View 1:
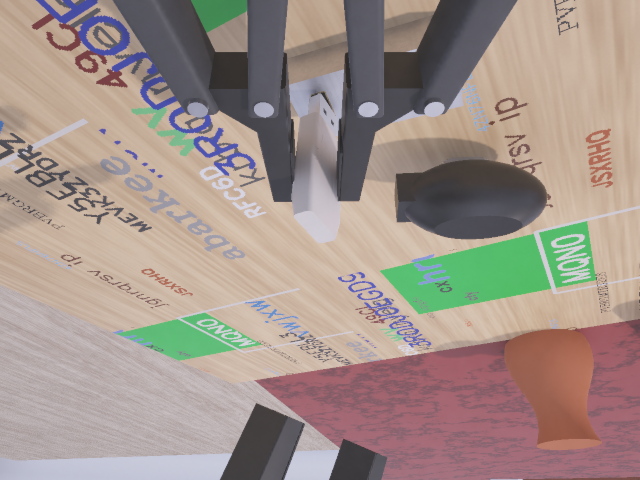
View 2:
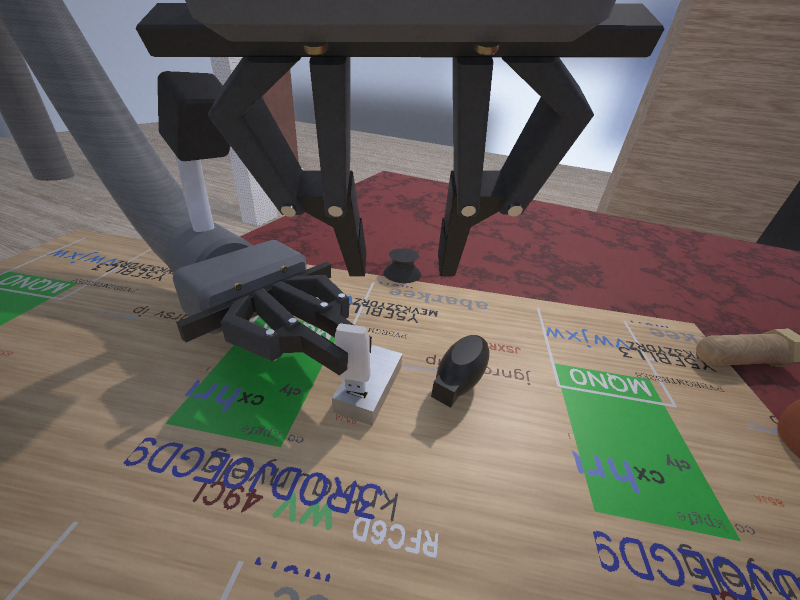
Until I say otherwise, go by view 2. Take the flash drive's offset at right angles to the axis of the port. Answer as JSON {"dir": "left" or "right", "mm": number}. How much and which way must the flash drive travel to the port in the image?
{"dir": "right", "mm": 1.0}
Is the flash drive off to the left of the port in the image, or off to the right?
It's off to the left.
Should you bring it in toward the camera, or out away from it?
In toward the camera
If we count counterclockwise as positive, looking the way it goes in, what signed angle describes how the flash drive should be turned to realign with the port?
-9°
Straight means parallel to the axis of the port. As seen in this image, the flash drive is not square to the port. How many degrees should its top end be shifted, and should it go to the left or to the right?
2 degrees, to the right
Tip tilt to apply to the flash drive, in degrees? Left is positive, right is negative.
+2°
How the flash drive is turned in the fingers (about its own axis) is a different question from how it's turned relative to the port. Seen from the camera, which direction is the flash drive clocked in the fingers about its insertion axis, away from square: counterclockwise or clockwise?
counterclockwise
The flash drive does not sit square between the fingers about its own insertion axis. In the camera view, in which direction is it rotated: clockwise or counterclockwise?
Counterclockwise
